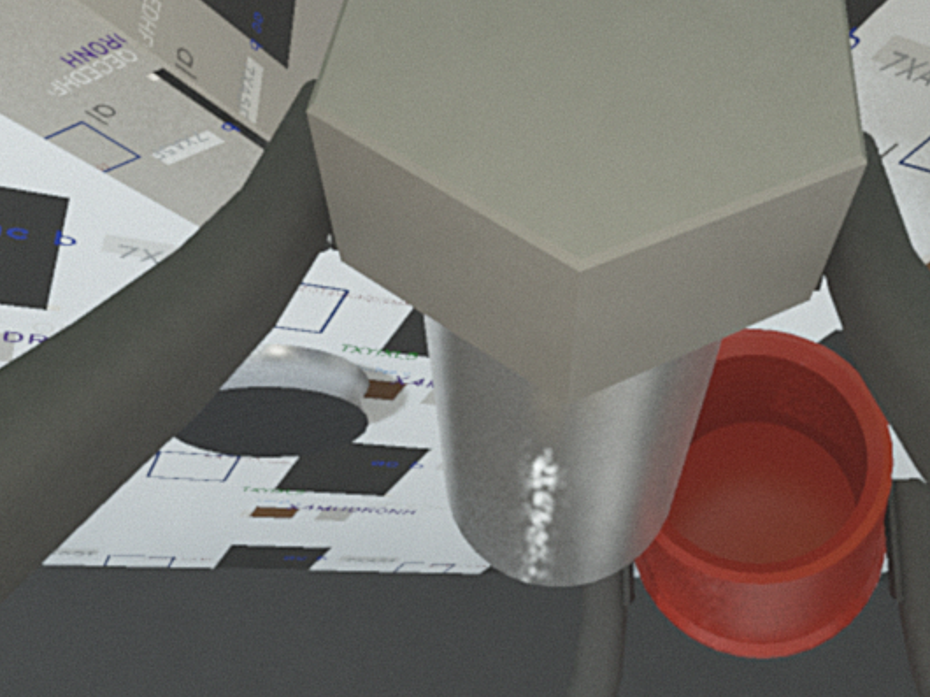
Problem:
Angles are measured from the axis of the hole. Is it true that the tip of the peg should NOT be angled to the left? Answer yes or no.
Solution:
yes

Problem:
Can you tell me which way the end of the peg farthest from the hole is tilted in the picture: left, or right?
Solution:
Right

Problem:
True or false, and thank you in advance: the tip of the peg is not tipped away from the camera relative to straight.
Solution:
False

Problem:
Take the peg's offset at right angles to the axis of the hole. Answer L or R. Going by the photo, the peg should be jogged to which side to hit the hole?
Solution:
R

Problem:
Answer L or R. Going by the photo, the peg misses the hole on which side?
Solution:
L

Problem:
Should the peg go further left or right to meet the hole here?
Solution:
right
